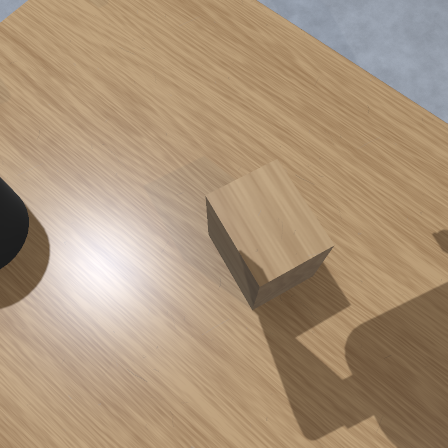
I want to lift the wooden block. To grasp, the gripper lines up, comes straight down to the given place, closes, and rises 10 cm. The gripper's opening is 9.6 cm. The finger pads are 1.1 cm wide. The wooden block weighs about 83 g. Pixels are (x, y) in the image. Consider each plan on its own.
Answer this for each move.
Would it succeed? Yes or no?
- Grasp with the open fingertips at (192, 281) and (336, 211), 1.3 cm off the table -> Yes
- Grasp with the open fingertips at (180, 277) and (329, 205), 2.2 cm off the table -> Yes
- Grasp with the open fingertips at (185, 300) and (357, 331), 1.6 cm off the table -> No
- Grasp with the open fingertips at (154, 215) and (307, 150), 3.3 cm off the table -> No
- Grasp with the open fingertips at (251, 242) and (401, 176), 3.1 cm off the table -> No
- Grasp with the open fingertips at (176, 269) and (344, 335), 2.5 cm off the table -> No
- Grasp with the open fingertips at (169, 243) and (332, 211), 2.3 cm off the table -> Yes
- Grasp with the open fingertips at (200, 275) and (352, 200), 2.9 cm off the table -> Yes
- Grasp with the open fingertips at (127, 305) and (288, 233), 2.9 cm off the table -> No
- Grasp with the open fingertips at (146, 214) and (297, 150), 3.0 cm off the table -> No
